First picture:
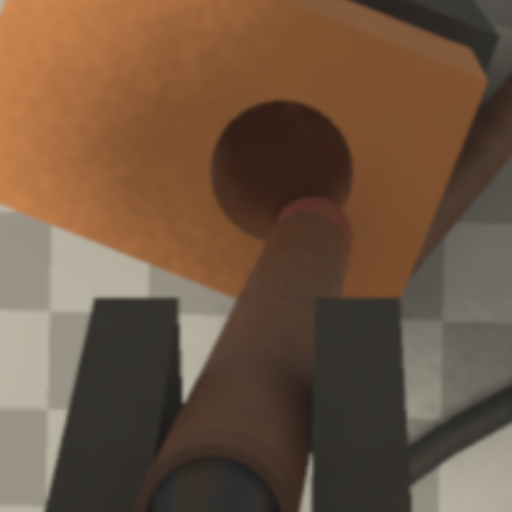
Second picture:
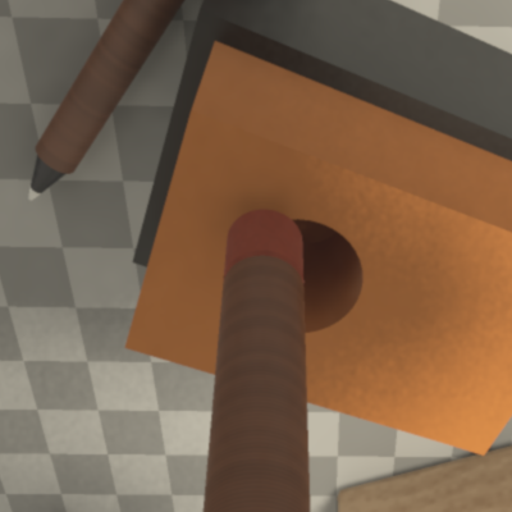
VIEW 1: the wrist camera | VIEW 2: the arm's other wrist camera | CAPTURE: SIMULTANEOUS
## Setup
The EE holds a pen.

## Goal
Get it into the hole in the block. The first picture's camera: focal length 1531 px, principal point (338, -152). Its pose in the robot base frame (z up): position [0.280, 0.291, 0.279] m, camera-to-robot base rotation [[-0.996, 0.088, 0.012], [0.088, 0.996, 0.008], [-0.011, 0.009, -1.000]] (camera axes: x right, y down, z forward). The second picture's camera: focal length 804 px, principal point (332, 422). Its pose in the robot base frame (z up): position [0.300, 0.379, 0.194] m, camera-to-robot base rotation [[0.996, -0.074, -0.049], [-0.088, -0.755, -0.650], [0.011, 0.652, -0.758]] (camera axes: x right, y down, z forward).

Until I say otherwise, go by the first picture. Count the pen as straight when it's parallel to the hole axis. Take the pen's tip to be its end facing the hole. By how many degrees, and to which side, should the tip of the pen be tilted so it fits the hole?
1.8° to the left
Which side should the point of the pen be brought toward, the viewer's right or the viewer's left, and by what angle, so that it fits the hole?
The viewer's left, 1.8°
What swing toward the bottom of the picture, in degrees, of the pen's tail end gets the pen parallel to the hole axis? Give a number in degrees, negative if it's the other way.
5.0
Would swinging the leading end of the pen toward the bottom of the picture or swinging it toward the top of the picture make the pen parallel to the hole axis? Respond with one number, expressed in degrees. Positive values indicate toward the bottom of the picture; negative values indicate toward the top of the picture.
-5.0
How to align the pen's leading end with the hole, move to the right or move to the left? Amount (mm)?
3.6 mm left
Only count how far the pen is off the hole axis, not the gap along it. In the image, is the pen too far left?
No
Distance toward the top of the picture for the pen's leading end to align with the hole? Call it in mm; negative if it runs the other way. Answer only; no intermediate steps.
6.7
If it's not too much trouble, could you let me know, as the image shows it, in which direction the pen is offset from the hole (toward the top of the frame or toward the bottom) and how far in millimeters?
Toward the bottom of the frame, 6.7 mm
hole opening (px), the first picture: (281, 171)
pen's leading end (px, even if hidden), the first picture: (313, 235)
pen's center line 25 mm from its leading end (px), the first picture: (297, 281)
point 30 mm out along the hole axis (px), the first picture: (265, 242)
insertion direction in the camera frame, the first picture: [0.01, -0.01, 1.00]
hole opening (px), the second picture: (298, 279)
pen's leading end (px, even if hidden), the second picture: (264, 237)
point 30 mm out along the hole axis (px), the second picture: (291, 441)
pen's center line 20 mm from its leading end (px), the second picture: (261, 349)
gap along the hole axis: 1.9 mm
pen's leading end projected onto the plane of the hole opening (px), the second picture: (265, 230)
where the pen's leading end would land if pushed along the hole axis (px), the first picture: (313, 230)
